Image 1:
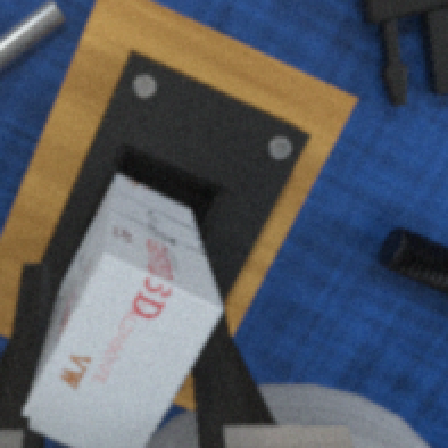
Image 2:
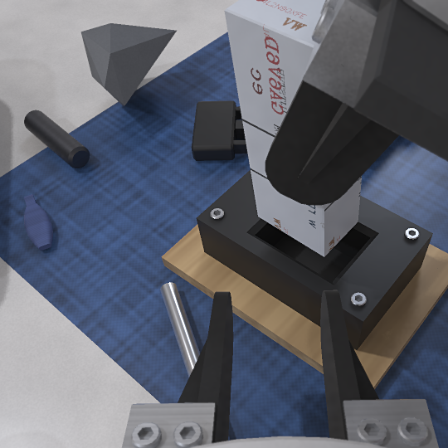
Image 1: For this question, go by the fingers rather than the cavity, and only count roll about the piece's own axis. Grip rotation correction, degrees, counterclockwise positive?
+27°

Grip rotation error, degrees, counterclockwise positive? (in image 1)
-27°

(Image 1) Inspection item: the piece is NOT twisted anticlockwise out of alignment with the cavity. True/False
True

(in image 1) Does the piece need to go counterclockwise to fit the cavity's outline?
Yes

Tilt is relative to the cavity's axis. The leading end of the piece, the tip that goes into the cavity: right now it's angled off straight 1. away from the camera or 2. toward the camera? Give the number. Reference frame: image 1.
1

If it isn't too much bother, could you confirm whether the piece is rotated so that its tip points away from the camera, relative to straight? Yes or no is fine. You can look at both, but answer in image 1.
Yes

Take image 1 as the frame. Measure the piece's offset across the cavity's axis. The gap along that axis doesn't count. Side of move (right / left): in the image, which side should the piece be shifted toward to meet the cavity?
Right

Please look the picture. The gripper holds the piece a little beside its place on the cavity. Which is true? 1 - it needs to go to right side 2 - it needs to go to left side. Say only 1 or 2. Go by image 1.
1

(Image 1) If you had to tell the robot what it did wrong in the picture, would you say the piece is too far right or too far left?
I'd say it's too far left.

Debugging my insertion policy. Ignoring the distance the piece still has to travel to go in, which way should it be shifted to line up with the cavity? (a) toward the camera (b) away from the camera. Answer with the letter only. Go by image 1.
b

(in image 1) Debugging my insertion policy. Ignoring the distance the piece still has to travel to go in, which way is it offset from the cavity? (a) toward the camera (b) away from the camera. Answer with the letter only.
a

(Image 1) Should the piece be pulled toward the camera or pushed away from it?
pushed
